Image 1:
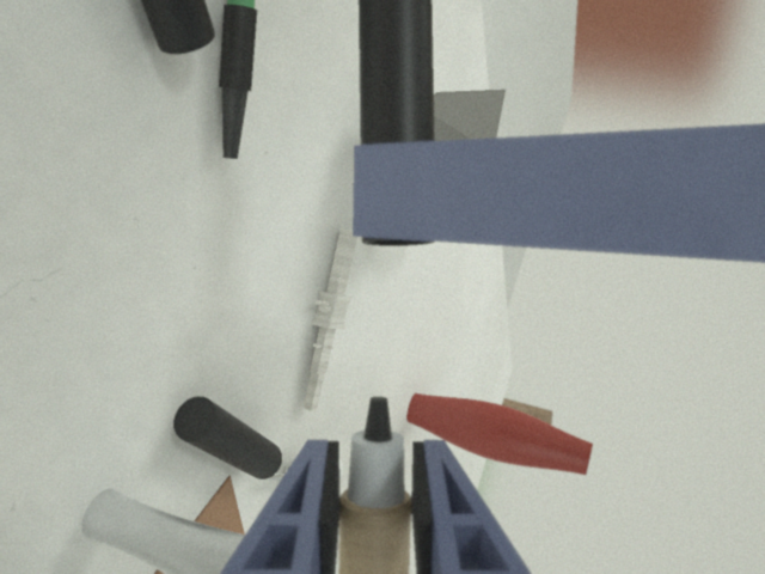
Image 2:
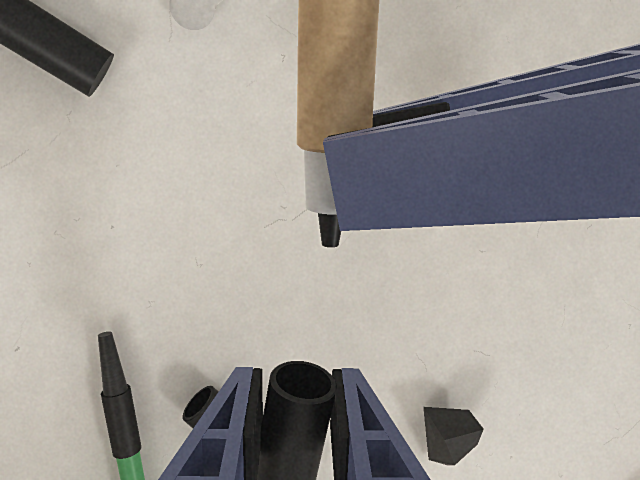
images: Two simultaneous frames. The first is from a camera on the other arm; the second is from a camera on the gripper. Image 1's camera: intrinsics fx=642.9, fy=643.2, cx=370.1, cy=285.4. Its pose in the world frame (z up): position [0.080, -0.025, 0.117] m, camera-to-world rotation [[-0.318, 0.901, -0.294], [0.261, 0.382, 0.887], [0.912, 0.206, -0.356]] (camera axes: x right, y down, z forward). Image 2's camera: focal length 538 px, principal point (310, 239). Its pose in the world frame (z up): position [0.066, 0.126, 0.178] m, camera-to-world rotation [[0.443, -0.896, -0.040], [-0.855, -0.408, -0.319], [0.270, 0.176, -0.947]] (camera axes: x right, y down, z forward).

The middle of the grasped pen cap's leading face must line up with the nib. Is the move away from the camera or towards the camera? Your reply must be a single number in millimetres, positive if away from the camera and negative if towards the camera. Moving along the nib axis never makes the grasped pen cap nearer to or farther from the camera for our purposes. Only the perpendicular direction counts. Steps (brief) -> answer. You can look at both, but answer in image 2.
Image 2: leading end at (303, 380), nib at (330, 244)
Image 1: leading end at (399, 242), nib at (378, 398)
Let g be the gap along the axis, d the offset away from image 2's camera, and s the offset to the right in image 2
s ≈ -4.6 mm
In image 2 it looks 28.2 mm out along the axis: 0.94 g - 0.33 d - 0.01 s = 28.2
In image 1 it looks 2.9 mm across the axis (right is positive): -1.0 d - 0.07 s = 2.9
Solving: g = 29.0 mm, d = -2.6 mm
So: 2.6
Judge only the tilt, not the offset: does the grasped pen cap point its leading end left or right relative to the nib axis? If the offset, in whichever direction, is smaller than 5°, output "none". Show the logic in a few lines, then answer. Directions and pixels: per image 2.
Leading end at (303, 380)
20 mm back along its center line: (288, 454)
If it were straight, that would be at (302, 459)
The difference has a component of 13.5 px left
At about 4.55 px/mm, that's 13.5 / 4.55 = 3.0 mm
Its tail end leans asin(3.0 / 20) = 9° that way, so its leading end points right
So: Right
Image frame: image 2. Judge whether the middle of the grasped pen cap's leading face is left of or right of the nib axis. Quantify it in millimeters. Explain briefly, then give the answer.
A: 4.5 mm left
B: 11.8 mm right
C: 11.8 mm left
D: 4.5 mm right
Leading end at (303, 380), nib at (330, 244)
Gap along the axis ≈ 28.9 mm
Pushed straight on, it lands at (306, 248)
Its miss has a component of 23.7 px left
Scale that way ≈ 5.21 px/mm
Offset = 23.7 / 5.21 = 4.5 mm
So: A
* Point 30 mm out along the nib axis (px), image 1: (383, 237)
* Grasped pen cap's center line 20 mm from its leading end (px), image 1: (397, 137)
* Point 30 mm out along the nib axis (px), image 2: (325, 378)
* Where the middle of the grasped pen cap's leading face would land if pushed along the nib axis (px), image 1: (394, 392)
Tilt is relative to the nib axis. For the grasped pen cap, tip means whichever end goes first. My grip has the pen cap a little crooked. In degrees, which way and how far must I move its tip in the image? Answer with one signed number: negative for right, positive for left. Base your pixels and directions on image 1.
3°
